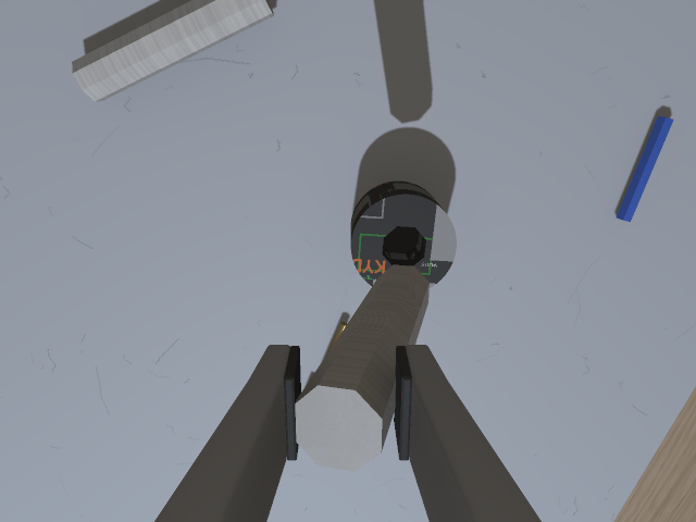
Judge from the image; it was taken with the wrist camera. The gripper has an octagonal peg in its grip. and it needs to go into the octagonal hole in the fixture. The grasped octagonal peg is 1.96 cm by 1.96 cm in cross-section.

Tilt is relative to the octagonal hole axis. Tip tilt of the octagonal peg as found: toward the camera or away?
As found, the tip is tilted 7° away from the camera.
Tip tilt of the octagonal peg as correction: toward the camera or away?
As correction, the tip should be tilted 7° toward the camera.
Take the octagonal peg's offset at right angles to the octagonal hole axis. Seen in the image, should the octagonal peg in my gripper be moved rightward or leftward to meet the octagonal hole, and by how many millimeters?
Rightward, 6 mm
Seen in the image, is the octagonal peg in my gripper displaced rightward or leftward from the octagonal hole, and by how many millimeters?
Leftward, 6 mm
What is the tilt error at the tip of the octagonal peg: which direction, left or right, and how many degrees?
Right, 13°
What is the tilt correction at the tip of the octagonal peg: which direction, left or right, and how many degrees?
Left, 13°
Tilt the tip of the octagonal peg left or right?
Left
